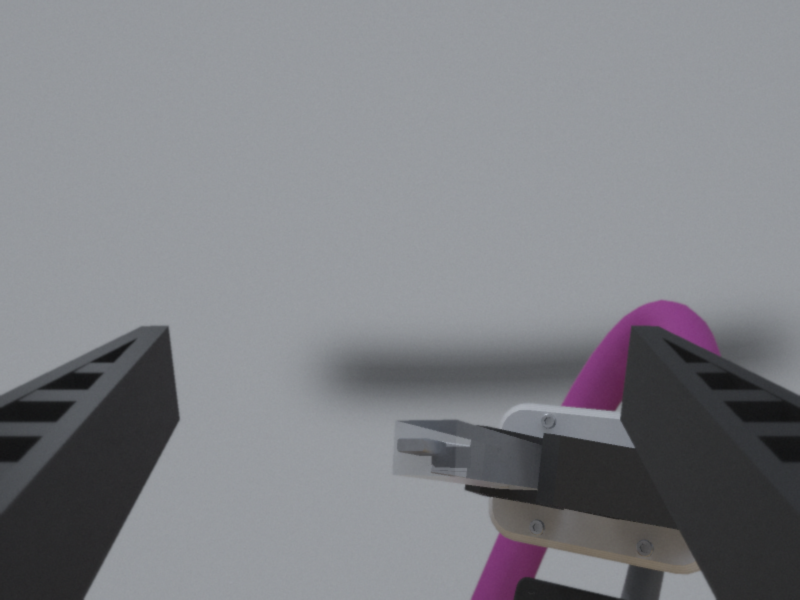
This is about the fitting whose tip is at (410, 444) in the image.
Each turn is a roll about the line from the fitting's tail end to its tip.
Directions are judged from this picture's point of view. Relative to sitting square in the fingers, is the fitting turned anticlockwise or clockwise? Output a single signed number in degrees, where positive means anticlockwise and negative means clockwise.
7
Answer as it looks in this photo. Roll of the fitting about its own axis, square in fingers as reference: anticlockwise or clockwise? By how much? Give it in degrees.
7 degrees anticlockwise
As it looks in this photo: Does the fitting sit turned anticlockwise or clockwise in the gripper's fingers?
anticlockwise
